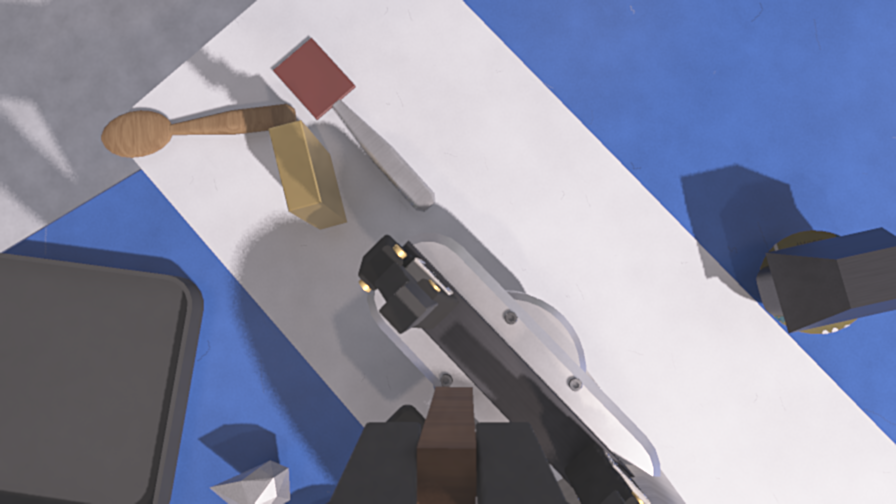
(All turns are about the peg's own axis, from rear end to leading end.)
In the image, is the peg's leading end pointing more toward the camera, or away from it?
away

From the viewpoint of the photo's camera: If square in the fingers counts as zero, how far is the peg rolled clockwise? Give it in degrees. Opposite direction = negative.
0

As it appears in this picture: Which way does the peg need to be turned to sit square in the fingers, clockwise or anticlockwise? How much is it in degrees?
0°
